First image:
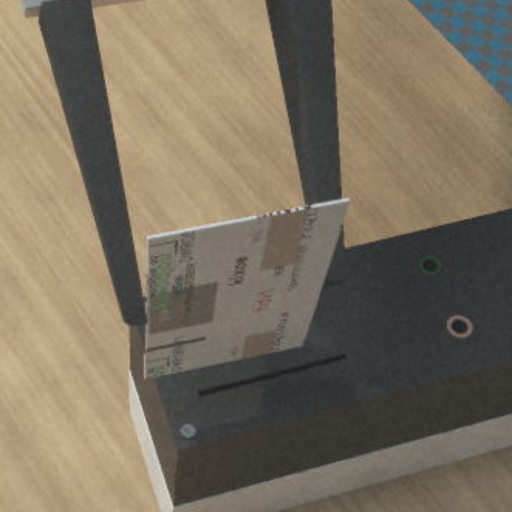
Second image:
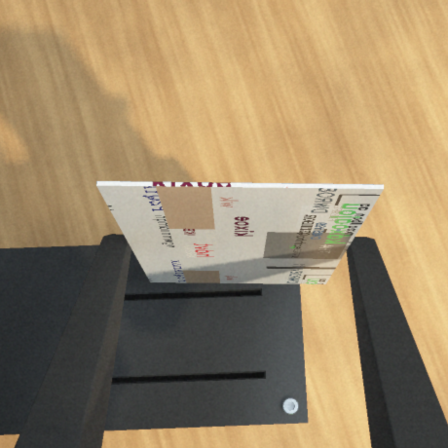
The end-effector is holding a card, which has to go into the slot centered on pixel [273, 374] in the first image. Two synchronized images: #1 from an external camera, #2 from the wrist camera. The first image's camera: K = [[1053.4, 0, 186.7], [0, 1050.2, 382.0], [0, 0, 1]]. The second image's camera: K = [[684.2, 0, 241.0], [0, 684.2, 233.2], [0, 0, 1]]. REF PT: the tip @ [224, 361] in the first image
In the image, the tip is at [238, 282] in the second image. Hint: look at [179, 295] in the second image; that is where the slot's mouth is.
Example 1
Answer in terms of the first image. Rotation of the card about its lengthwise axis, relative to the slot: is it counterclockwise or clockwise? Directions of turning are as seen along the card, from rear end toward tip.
Clockwise
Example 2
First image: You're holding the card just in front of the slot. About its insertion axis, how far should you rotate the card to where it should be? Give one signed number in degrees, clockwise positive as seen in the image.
-2.7°
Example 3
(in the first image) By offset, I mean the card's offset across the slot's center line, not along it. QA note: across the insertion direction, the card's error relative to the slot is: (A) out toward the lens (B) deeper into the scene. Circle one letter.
A
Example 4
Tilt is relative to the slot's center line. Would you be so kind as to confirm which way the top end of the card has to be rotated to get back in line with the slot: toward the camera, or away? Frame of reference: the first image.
Away
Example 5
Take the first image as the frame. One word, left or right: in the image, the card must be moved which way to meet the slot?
right
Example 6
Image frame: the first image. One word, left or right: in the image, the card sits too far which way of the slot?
left
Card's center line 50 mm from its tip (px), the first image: [237, 287]
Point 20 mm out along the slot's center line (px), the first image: [280, 347]
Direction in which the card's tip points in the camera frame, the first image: [-0.04, 0.41, 0.91]
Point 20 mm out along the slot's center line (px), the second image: [174, 285]
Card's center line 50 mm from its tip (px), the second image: [239, 237]
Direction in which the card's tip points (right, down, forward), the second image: [-0.01, 0.28, 0.96]
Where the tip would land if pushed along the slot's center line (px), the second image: [238, 292]
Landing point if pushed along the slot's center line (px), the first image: [220, 388]
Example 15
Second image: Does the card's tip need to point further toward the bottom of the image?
No
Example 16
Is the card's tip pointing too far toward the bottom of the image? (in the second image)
Yes
